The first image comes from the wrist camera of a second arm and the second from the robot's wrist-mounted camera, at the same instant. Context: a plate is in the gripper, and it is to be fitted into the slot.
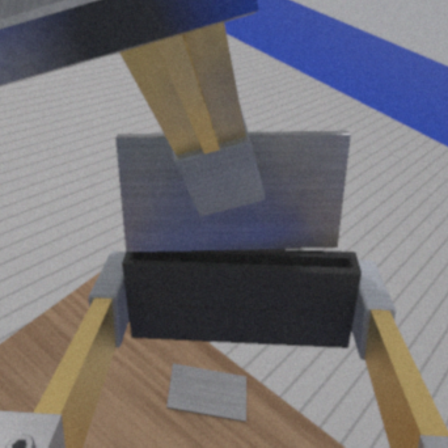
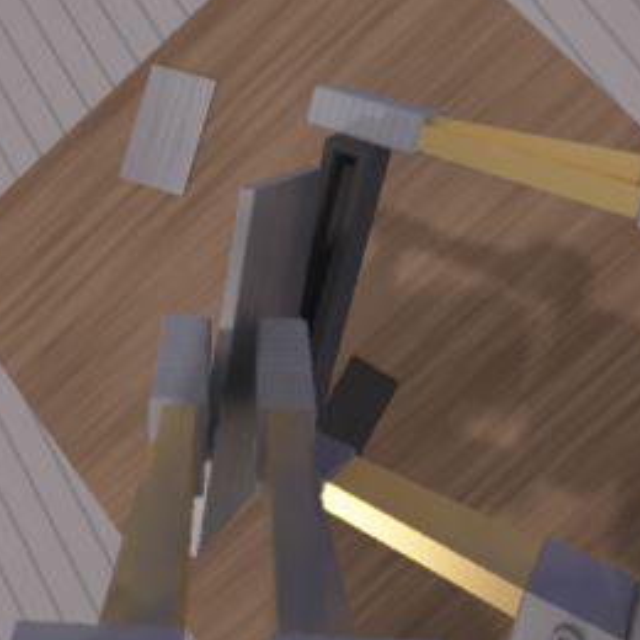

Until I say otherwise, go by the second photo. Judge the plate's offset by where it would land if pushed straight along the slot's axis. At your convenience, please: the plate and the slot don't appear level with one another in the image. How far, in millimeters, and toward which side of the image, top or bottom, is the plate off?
Toward the bottom, 1.9 mm
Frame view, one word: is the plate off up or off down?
down
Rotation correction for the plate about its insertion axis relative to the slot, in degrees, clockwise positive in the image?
+5
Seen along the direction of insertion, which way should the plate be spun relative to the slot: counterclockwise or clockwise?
It should be spun clockwise.
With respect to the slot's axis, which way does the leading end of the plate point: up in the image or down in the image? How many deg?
Down, 1°
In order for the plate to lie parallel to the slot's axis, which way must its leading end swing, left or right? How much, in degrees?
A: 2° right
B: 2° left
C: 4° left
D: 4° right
C
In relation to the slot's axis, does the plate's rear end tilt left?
Yes
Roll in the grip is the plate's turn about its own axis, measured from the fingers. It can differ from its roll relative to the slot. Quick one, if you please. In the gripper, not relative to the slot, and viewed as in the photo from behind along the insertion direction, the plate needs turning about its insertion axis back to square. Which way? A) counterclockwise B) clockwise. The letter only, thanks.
A
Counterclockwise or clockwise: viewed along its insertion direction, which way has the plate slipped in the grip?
It has slipped clockwise in the grip.
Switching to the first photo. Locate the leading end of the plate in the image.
(231, 247)
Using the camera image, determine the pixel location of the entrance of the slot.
(240, 257)
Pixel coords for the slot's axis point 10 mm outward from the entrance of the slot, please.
(240, 229)
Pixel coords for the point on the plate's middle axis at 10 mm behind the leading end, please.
(232, 217)
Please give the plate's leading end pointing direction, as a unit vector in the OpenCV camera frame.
[0.00, 0.92, 0.40]
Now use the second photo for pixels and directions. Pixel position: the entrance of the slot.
(306, 308)
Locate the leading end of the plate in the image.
(292, 319)
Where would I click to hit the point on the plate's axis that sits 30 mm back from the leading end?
(231, 365)
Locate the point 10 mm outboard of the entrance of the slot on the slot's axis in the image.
(293, 322)
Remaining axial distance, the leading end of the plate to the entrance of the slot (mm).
1.9 mm
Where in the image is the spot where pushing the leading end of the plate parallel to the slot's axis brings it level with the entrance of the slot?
(294, 316)
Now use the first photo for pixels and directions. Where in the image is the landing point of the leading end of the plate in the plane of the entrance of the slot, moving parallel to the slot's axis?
(231, 252)
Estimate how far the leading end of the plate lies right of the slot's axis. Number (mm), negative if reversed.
-2.4
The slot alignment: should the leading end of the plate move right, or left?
Right
